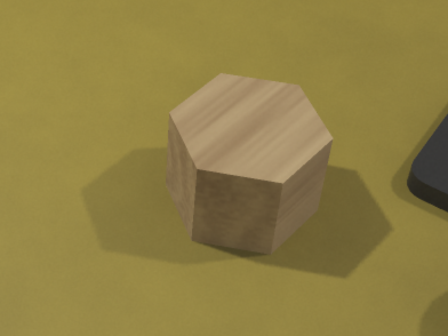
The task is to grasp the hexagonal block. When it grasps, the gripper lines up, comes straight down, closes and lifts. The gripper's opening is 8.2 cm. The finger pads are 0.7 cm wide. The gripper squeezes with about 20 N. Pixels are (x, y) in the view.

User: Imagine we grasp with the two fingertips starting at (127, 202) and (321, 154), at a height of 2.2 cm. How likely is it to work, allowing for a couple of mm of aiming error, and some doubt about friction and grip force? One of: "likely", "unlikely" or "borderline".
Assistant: likely
